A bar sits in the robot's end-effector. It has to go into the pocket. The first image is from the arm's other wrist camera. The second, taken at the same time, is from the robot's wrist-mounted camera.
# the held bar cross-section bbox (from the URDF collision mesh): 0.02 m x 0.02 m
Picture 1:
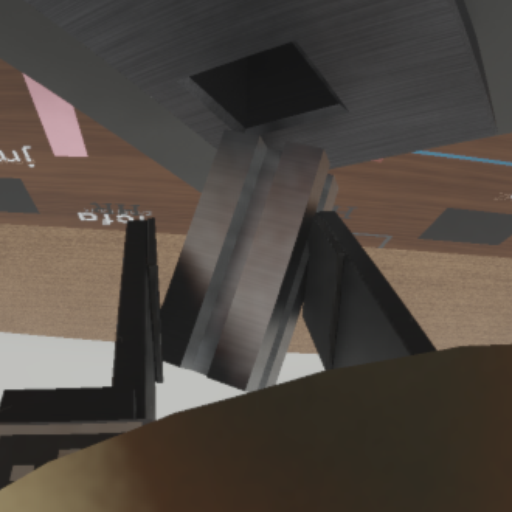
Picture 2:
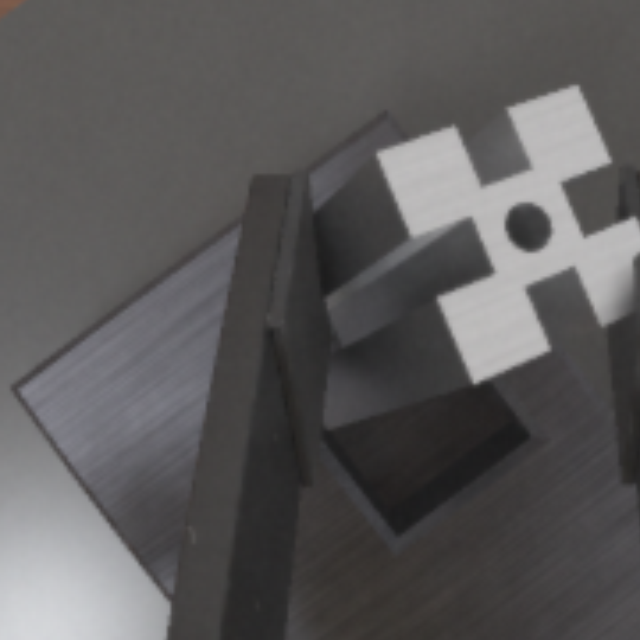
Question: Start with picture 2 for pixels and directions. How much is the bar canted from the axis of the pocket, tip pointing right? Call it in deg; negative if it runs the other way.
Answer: -15
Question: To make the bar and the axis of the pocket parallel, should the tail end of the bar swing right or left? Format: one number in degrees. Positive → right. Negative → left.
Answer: -15
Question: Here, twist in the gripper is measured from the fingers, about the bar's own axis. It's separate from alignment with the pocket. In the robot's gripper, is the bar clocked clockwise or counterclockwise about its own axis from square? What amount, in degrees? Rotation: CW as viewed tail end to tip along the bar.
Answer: Counterclockwise, 24°
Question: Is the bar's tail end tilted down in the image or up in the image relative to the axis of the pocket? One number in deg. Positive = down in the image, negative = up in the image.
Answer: -11
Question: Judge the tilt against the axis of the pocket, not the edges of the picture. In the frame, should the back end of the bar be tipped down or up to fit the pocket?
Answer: down
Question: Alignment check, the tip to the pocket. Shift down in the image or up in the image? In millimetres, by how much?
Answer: Down, 13 mm
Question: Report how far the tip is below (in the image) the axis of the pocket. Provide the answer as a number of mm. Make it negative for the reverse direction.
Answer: -13
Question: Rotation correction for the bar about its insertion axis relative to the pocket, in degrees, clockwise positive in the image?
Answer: -15
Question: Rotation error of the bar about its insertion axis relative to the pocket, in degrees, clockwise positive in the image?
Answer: +15
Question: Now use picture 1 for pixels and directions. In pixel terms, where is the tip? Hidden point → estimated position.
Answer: [284, 159]
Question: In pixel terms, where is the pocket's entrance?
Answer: [266, 96]
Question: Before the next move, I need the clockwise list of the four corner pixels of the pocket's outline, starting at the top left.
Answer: [187, 82], [291, 48], [339, 110], [245, 134]
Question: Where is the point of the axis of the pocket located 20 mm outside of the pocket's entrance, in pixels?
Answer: [265, 192]
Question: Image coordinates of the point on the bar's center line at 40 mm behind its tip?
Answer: [220, 351]
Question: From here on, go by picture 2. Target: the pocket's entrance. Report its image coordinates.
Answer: [415, 422]
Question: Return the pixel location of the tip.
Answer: [369, 318]
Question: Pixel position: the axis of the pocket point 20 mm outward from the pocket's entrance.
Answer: [427, 443]
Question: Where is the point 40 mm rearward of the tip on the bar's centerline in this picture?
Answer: [504, 240]
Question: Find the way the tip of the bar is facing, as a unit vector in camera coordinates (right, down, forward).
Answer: [-0.39, 0.27, 0.88]
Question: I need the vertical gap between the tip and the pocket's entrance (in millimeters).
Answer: 6 mm
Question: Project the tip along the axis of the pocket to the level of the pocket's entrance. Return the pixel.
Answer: [368, 316]
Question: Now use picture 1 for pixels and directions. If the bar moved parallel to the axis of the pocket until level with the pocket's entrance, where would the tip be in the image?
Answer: [284, 133]
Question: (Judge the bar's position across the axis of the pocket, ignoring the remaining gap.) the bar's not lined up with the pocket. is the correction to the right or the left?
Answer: to the left
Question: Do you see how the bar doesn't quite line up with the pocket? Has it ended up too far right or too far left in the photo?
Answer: It's ended up too far right.
